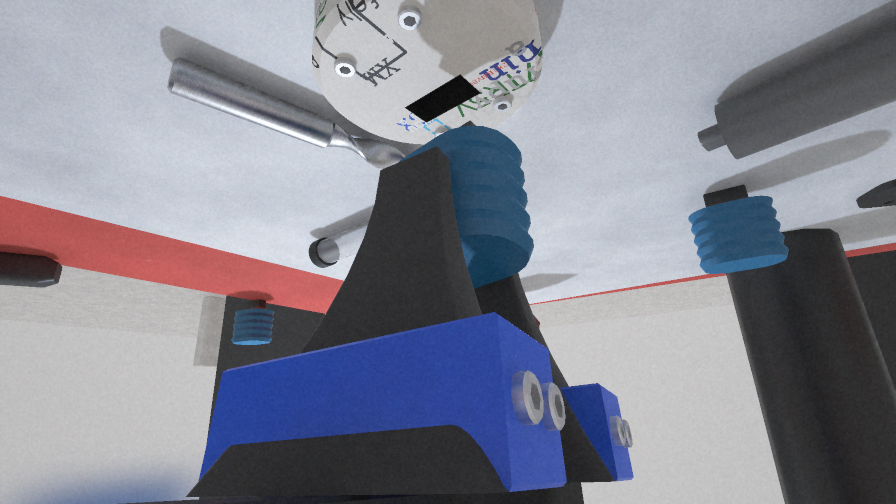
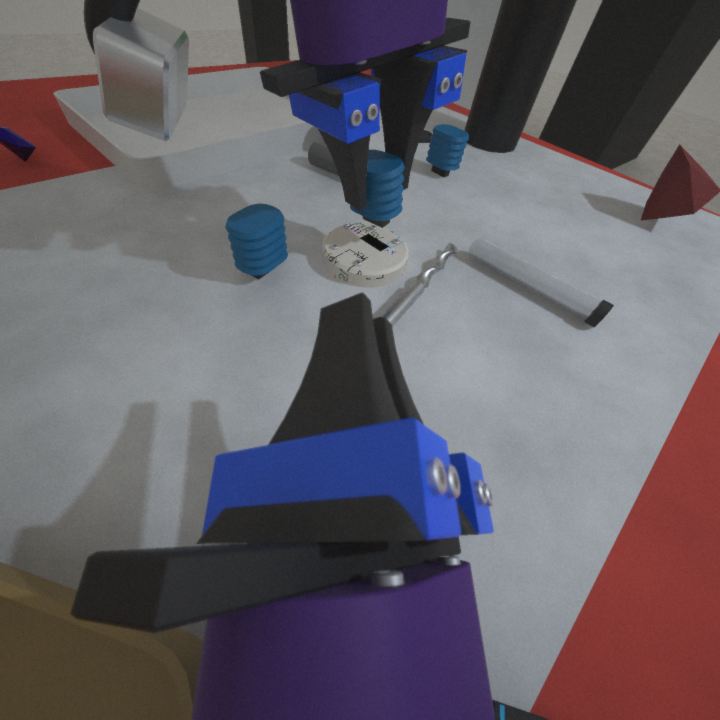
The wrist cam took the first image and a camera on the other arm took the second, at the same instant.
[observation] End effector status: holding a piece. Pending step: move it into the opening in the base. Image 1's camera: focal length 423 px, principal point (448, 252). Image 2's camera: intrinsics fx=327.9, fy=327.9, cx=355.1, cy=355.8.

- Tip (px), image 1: (453, 142)
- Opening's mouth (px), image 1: (442, 100)
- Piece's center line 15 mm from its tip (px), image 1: (455, 190)
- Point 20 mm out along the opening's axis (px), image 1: (444, 166)
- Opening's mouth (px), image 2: (374, 242)
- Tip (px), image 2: (376, 221)
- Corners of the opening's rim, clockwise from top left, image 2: (359, 238), (368, 233), (389, 246), (380, 251)
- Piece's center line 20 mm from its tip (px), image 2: (375, 189)
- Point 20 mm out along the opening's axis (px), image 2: (378, 213)
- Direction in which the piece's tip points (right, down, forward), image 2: [0.07, 0.59, 0.81]
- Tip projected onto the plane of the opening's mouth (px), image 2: (373, 240)
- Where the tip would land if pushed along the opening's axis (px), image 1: (451, 99)
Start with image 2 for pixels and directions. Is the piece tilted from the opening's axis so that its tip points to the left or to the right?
Right
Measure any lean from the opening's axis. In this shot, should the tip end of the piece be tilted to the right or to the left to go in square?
It should be tilted to the left.
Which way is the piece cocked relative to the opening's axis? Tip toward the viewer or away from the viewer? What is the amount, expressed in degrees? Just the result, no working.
3 degrees away
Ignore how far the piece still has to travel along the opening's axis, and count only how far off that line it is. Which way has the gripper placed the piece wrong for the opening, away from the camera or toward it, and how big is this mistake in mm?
Away from the camera, 2.3 mm.
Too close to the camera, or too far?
Too far.
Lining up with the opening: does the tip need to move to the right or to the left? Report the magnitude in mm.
0.8 mm right
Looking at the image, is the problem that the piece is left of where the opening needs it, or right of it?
It's left of it.
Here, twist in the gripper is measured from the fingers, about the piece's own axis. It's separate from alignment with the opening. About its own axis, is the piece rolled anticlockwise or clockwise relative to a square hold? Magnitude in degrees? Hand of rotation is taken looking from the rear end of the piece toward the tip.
11 degrees anticlockwise
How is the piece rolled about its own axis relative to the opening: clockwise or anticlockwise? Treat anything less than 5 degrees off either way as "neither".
neither
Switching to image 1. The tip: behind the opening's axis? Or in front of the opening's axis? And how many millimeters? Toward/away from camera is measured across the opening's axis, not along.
0.2 mm in front
